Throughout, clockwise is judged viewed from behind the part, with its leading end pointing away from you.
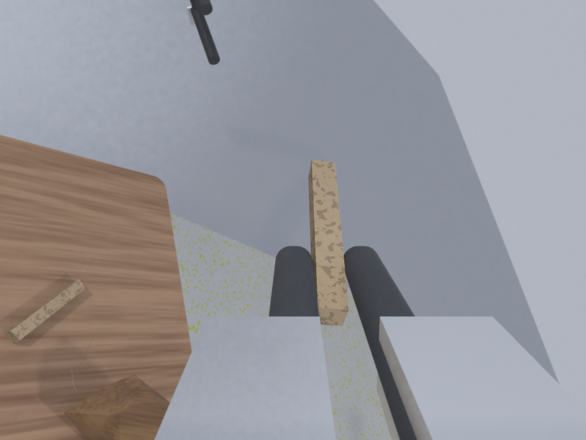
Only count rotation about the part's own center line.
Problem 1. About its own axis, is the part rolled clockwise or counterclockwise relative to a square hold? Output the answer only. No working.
Clockwise
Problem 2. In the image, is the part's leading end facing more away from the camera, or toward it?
Away
